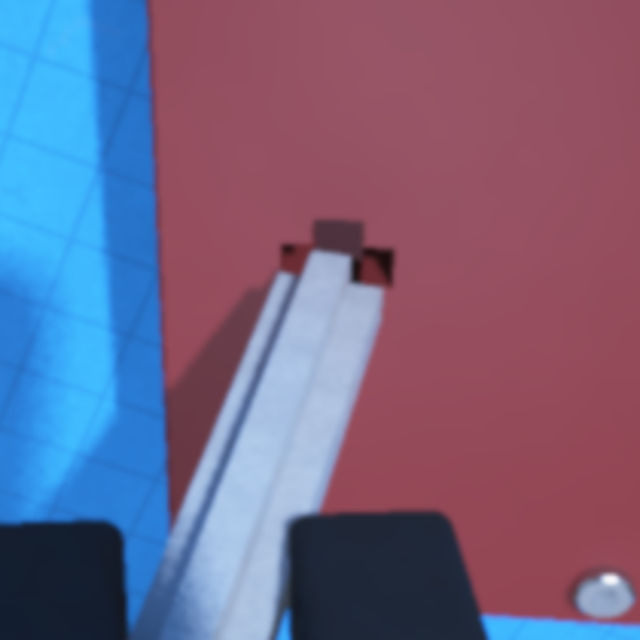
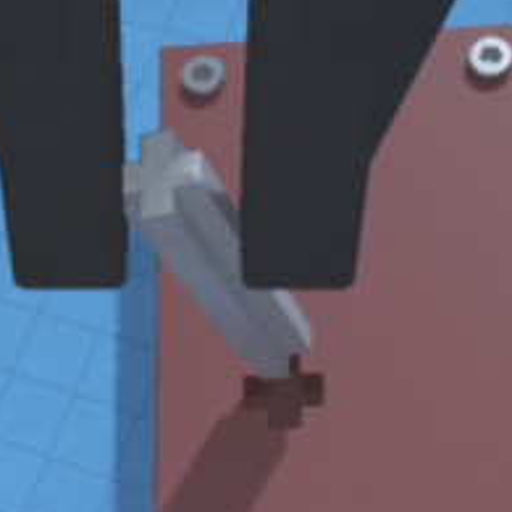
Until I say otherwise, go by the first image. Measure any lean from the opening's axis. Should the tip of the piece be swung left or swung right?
It should be swung left.
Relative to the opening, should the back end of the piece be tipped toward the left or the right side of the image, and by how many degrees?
Toward the right side, 10.1 degrees
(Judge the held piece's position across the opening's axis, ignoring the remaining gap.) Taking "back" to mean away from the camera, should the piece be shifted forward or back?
back
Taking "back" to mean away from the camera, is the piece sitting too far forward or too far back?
too far forward
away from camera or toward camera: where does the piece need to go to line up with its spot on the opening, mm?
away from camera, 2.7 mm
